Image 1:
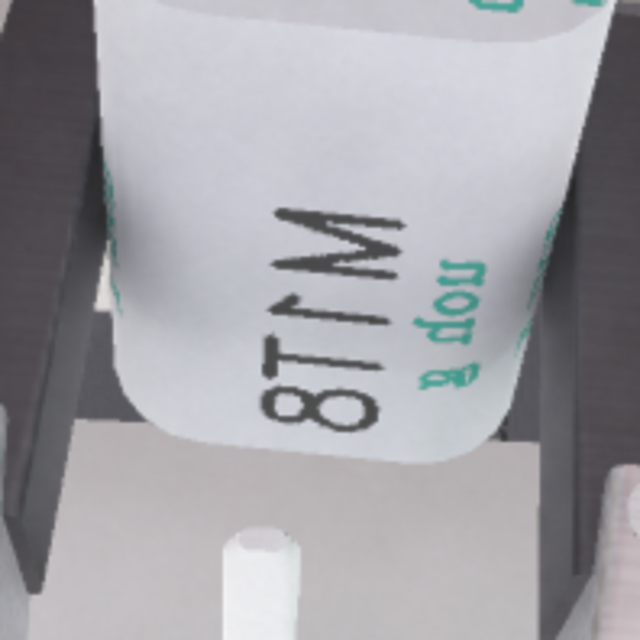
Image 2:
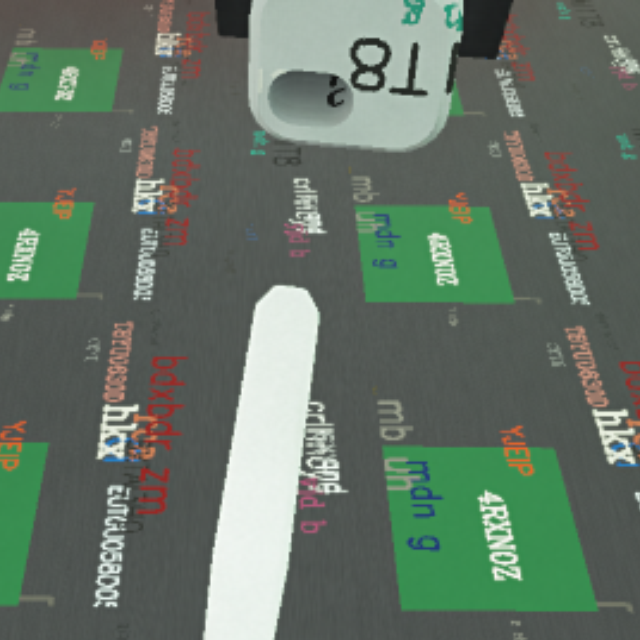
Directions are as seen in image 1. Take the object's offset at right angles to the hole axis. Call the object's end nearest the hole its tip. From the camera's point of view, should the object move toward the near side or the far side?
Toward the far side.
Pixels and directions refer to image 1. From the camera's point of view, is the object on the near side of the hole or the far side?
The near side.
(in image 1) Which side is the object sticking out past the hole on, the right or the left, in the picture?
right
